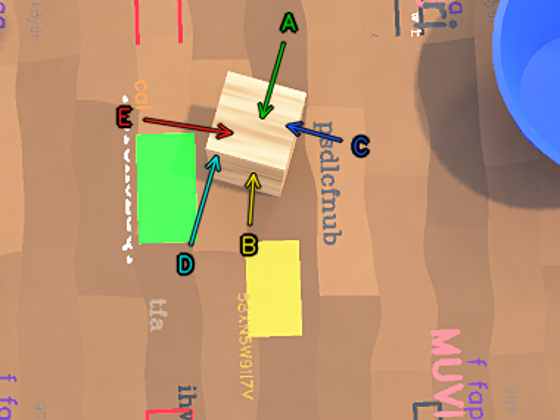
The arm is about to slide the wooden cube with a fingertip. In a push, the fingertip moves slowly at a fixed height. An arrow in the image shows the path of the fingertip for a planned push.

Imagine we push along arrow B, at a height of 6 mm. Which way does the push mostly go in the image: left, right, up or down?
up

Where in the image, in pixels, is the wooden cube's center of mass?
(255, 138)

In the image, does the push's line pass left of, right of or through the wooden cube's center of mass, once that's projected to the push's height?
Through it

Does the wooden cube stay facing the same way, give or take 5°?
Yes.
